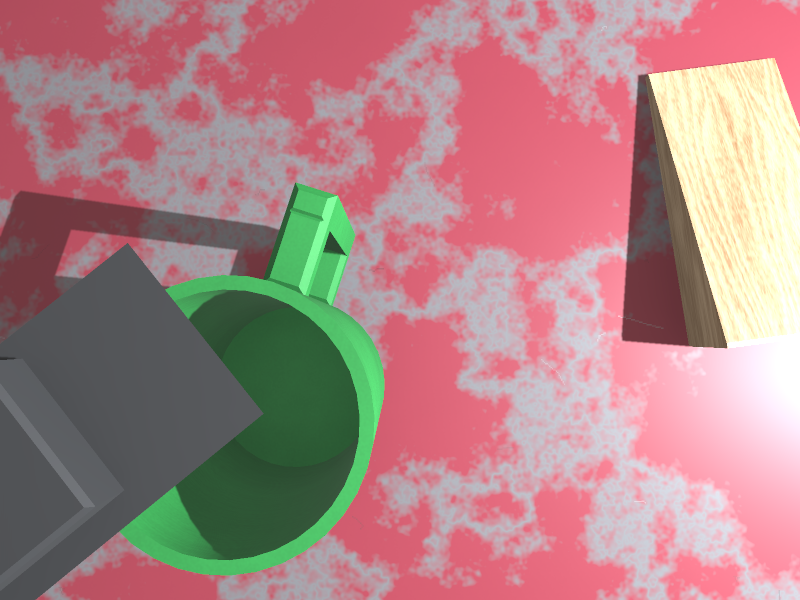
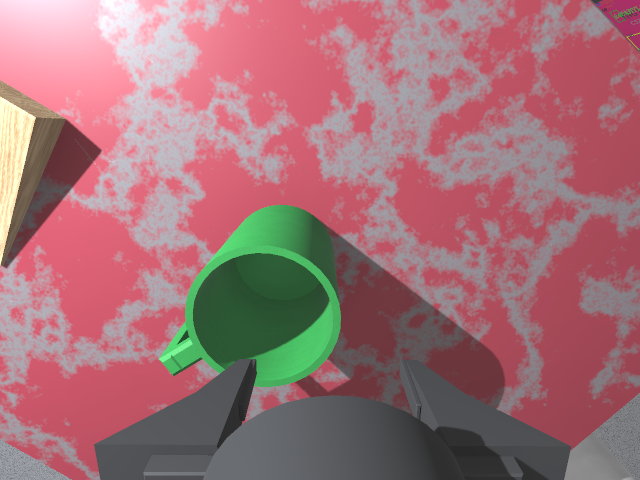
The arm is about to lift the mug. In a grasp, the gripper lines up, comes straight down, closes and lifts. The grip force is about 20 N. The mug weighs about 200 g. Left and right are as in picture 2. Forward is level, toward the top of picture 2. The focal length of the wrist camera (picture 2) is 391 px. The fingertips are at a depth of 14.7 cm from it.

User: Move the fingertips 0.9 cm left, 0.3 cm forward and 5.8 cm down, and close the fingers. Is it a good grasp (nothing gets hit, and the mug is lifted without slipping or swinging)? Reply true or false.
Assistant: true
